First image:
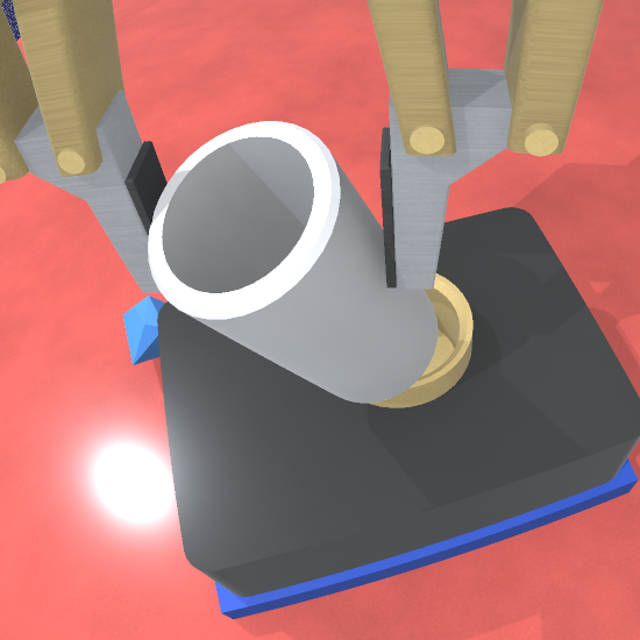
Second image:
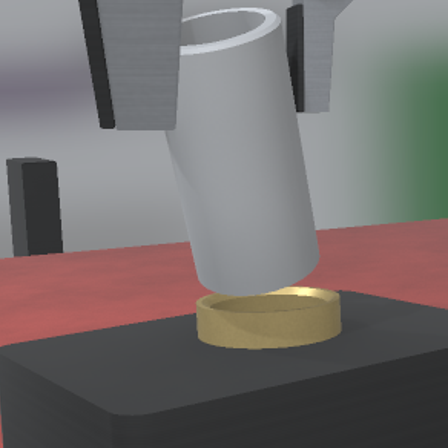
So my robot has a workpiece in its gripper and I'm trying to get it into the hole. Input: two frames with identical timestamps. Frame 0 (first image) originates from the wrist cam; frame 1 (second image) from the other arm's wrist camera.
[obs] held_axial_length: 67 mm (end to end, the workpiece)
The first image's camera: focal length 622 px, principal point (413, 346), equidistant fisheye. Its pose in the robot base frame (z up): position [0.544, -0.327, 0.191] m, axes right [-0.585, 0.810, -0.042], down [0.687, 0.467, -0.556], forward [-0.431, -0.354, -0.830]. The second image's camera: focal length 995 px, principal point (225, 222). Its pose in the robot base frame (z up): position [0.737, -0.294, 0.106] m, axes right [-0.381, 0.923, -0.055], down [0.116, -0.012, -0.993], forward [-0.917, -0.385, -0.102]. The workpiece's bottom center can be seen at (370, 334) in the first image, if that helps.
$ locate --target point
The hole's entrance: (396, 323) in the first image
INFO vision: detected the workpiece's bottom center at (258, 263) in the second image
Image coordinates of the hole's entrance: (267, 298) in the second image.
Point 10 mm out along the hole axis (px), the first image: (394, 300)
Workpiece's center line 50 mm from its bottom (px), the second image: (224, 93)
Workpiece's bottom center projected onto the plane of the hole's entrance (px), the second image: (260, 307)
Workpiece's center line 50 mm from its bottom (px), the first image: (281, 254)
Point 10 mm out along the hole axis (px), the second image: (265, 264)
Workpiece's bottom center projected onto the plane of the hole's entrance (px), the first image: (374, 361)
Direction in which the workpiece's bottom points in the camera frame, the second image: [0.18, 0.88, 0.43]

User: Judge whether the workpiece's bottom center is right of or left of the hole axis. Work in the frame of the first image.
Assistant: Left

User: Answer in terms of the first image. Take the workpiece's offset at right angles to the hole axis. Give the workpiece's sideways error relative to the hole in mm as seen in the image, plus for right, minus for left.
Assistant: -7.3 mm

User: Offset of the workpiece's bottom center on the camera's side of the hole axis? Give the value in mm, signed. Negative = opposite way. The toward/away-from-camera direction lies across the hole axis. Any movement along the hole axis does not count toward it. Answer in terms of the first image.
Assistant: 11.4

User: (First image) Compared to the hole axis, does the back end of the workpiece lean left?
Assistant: Yes

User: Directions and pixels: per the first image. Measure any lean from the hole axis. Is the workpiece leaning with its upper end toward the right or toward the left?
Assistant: Its upper end is leaning toward the left.

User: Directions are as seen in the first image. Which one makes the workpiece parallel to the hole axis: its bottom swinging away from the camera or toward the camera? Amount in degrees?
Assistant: Toward, 16 degrees

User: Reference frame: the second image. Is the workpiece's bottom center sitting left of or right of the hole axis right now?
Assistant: Left
